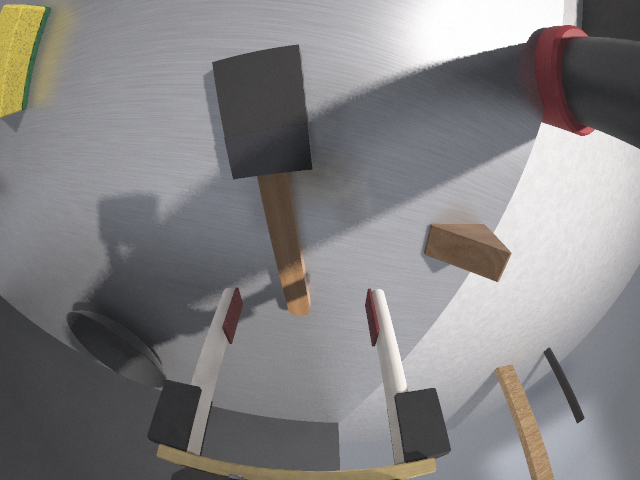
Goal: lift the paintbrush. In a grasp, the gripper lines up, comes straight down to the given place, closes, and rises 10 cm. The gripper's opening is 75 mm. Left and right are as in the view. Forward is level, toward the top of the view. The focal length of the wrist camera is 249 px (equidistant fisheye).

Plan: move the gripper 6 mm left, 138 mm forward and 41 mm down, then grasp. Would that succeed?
No.

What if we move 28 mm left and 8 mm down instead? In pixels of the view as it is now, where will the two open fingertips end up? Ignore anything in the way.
(204, 284) and (318, 288)

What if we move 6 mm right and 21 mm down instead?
(257, 273) and (371, 273)

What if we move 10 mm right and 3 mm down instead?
(258, 292) and (382, 292)

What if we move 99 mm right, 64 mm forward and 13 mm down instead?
(419, 187) and (520, 196)
